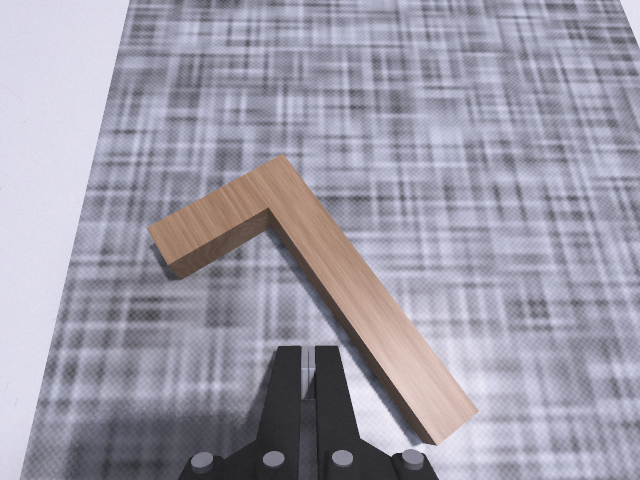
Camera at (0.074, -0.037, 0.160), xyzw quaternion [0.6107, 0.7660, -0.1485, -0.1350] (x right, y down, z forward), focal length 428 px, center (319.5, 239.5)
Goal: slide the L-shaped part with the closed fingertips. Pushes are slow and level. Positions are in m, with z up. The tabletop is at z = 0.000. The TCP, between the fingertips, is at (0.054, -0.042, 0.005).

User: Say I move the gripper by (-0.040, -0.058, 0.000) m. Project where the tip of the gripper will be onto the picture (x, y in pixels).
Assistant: (189, 224)

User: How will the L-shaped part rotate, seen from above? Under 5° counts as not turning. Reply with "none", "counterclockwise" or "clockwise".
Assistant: clockwise

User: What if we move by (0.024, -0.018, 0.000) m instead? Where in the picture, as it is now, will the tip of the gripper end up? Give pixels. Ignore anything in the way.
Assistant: (239, 420)

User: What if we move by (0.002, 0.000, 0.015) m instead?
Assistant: (306, 360)
